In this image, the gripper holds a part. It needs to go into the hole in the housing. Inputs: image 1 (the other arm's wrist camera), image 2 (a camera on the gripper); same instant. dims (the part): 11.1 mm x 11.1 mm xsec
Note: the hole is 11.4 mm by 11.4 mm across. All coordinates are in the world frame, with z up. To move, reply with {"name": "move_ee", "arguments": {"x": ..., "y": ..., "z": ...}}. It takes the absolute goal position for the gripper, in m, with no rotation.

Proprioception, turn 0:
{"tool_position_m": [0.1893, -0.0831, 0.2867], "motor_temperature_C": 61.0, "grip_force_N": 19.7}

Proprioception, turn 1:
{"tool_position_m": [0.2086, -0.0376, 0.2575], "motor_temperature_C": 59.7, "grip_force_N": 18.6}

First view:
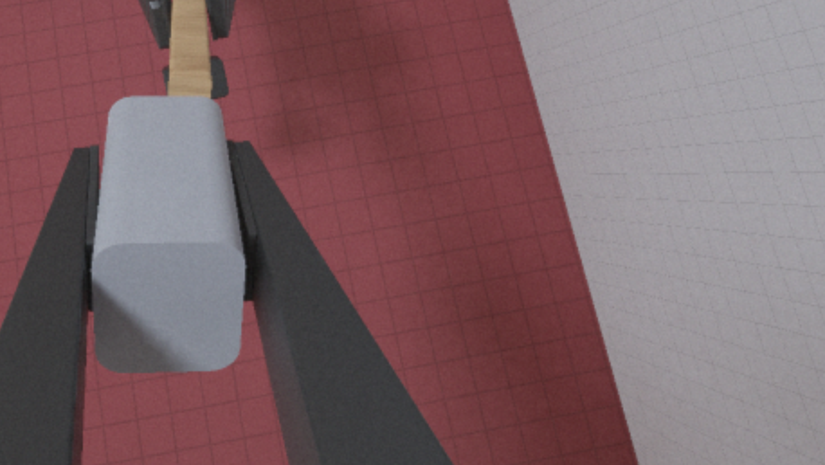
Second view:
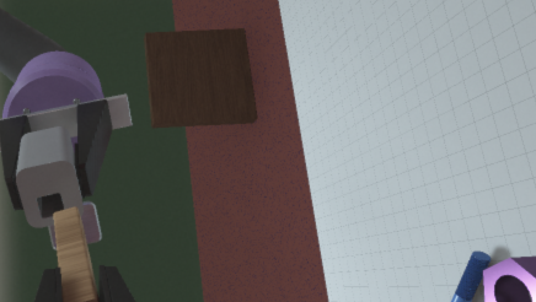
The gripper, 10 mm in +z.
{"name": "move_ee", "arguments": {"x": 0.2086, "y": -0.0376, "z": 0.2675}}
